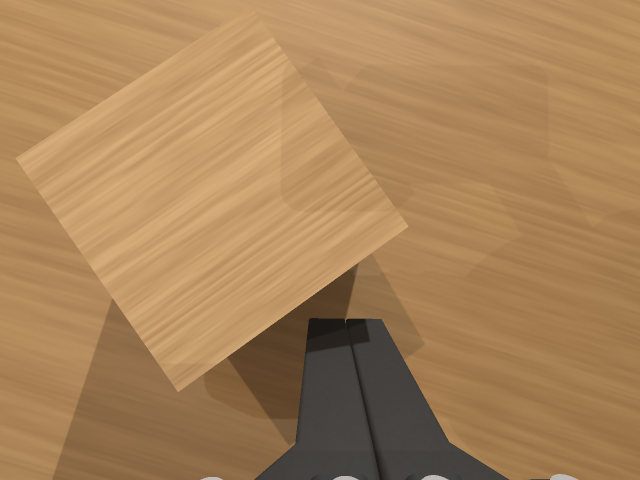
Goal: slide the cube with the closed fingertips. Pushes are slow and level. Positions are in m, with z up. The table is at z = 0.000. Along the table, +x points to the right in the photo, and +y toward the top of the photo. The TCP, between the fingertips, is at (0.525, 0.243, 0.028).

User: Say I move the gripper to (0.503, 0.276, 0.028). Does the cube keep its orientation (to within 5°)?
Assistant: Yes.

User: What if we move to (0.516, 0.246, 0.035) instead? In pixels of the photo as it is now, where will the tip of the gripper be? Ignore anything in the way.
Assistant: (306, 352)

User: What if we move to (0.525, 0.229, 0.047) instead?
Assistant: (350, 455)
